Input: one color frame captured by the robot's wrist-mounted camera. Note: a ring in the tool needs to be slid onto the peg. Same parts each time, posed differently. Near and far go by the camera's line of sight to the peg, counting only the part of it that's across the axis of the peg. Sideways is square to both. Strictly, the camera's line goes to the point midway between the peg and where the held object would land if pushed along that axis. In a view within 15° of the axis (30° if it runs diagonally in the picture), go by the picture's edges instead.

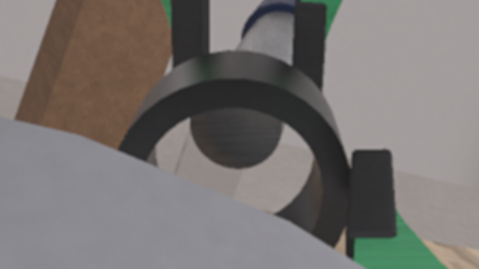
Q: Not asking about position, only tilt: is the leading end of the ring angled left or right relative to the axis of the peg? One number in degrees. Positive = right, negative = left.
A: -8

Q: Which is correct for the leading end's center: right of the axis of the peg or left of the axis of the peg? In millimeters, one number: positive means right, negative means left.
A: 2.2

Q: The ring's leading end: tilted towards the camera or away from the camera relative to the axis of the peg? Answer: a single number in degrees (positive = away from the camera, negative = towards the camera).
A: 5
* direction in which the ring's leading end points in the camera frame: [-0.08, -0.19, 0.98]

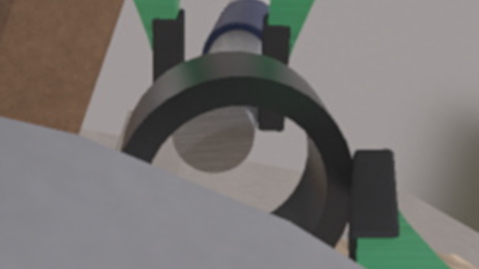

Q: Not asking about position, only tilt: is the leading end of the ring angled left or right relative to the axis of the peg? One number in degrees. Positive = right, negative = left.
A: -9

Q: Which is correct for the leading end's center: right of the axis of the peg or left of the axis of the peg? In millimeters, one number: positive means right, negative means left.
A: 4.1

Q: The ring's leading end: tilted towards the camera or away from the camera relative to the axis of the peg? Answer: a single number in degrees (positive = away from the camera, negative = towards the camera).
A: 4
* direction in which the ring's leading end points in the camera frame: [-0.18, -0.17, 0.97]

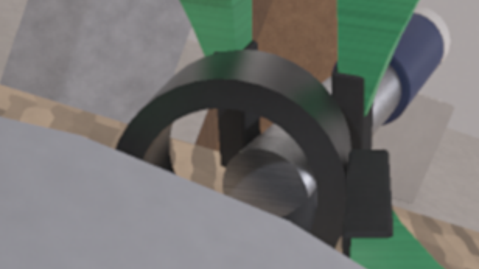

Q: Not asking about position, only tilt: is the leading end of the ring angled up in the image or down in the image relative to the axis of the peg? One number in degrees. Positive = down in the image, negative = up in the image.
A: -11

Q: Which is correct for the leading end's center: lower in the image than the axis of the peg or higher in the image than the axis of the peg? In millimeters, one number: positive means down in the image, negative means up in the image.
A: -8.0

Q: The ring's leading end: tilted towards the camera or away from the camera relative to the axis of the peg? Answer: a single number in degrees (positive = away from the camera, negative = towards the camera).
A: 13
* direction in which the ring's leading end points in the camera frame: [0.08, -0.20, 0.98]

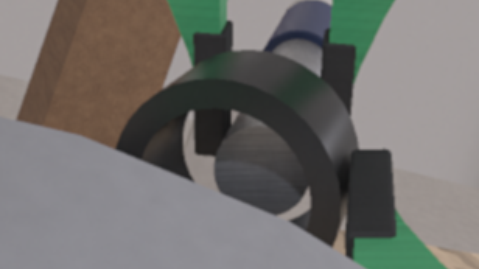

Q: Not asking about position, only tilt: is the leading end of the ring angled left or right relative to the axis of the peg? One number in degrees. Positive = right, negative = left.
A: 8

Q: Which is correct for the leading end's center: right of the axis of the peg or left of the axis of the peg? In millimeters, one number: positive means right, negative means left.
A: -2.3

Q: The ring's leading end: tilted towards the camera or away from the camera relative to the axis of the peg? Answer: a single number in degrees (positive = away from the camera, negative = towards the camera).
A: -3
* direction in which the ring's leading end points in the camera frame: [0.22, -0.20, 0.95]

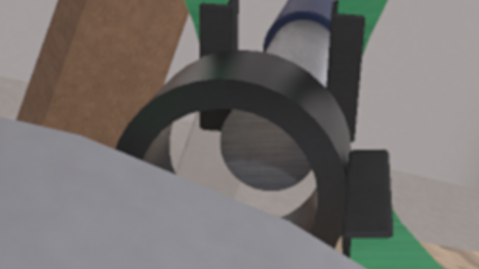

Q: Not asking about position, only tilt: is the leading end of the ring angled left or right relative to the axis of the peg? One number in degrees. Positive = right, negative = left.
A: 0

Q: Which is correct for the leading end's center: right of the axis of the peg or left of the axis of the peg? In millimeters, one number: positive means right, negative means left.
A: -3.3

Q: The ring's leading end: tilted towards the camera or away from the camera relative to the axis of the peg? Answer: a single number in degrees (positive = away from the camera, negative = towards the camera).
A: 0
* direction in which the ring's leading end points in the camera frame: [0.08, -0.20, 0.98]
